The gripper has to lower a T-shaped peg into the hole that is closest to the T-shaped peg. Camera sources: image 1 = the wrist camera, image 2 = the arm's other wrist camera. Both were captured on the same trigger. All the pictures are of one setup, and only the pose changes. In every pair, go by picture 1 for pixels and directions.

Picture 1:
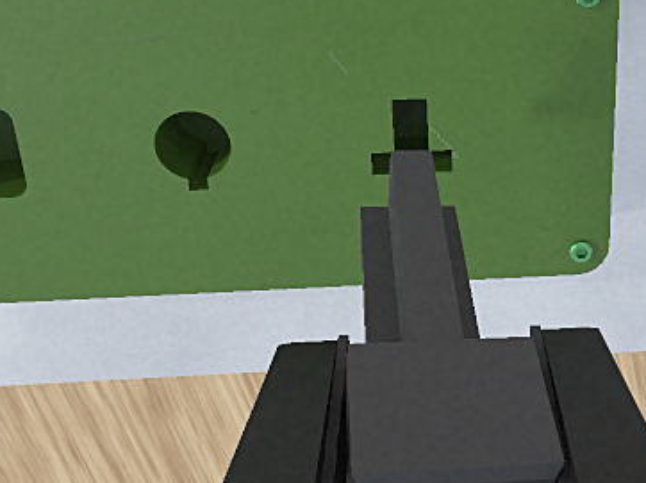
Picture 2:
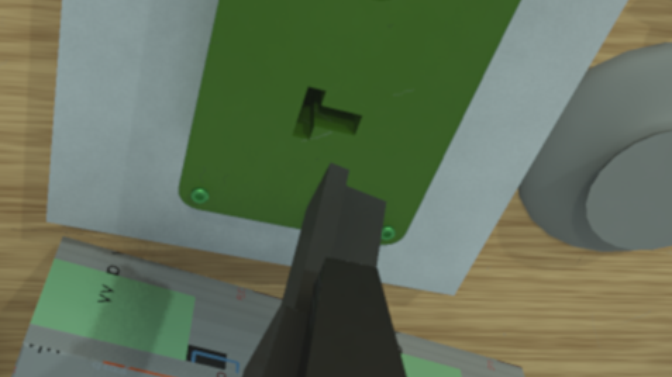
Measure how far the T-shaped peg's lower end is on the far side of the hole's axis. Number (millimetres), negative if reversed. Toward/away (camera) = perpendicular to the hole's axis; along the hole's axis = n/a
-4

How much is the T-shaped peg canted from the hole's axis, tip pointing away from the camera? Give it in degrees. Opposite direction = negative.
-9.0

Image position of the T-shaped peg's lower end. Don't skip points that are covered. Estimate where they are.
[408, 186]

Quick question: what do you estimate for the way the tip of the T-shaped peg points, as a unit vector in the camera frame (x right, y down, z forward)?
[-0.14, -0.52, 0.85]

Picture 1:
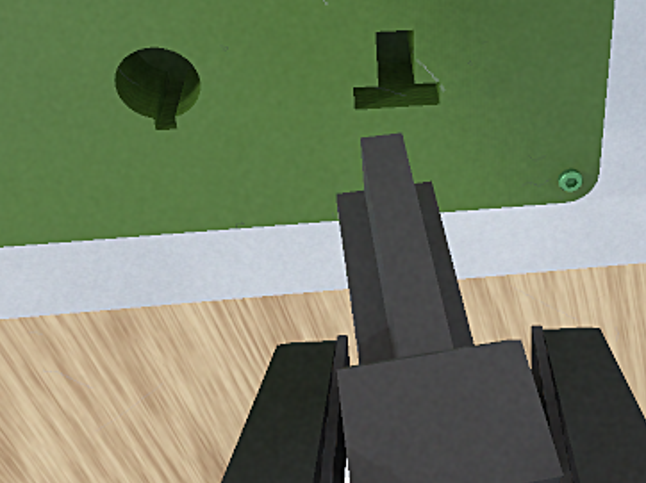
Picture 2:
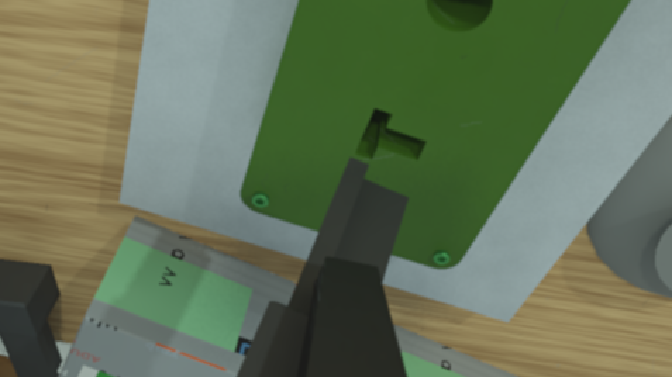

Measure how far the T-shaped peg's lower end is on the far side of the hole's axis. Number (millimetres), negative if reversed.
4

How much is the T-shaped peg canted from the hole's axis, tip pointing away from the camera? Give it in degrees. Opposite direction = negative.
-7.5

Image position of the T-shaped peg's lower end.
[382, 168]

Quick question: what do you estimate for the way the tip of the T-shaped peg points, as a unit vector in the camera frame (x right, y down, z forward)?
[-0.21, -0.60, 0.77]
